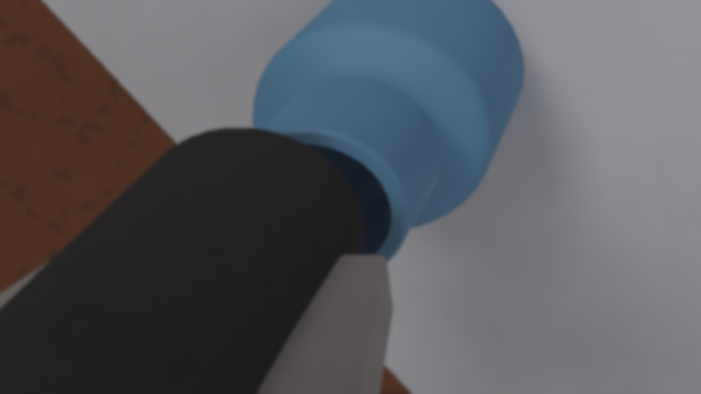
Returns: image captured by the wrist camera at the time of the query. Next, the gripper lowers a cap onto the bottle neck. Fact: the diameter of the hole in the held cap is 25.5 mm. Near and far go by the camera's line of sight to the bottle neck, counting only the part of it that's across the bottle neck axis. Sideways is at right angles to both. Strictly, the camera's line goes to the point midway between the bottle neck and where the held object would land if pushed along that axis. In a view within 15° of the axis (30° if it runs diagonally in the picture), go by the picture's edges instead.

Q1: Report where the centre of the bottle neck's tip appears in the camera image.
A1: (316, 209)
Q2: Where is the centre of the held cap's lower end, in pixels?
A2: (254, 222)
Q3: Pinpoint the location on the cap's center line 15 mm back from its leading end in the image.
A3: (190, 306)
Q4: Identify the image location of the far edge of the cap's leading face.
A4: (199, 296)
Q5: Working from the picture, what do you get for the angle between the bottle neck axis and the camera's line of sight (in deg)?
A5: 43
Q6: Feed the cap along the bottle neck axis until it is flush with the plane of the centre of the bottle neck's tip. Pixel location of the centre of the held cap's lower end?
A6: (272, 200)
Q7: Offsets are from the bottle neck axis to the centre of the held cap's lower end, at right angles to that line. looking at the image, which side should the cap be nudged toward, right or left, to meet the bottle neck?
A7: right
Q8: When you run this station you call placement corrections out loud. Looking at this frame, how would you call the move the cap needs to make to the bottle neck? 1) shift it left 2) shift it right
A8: 2
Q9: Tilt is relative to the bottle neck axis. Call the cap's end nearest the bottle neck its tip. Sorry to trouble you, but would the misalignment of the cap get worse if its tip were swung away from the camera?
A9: Yes
